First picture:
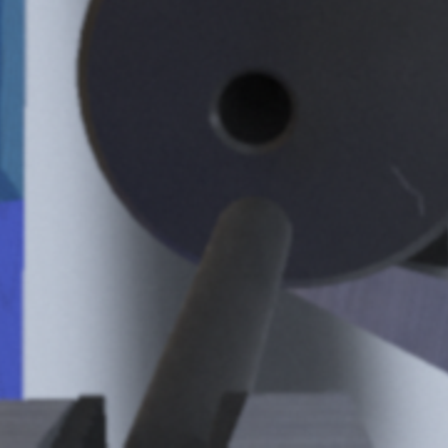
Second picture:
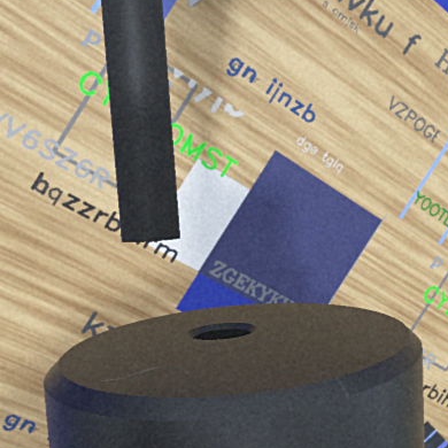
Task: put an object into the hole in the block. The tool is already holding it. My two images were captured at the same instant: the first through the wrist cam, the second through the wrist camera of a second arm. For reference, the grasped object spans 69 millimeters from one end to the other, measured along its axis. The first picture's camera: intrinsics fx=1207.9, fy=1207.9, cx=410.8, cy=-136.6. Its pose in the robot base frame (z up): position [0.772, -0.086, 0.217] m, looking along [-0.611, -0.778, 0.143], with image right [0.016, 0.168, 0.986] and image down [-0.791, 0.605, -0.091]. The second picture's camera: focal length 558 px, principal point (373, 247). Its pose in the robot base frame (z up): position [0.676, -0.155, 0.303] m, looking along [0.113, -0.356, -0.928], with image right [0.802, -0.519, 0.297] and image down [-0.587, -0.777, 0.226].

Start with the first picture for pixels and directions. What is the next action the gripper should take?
Shift the object 4.7 mm left and 8.2 mm towards the camera. Then guide it straight in.
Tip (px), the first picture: (253, 233)
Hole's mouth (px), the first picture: (254, 110)
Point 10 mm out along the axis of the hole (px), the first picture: (243, 135)
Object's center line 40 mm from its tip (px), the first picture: (183, 441)
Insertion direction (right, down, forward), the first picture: [-0.01, -0.08, 1.00]
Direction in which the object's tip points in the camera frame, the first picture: [0.00, -0.09, 1.00]
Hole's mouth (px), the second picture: (222, 330)
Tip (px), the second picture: (151, 240)
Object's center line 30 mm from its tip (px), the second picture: (134, 32)
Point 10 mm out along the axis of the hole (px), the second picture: (218, 268)
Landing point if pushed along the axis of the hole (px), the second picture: (158, 338)
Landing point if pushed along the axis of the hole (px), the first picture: (268, 186)
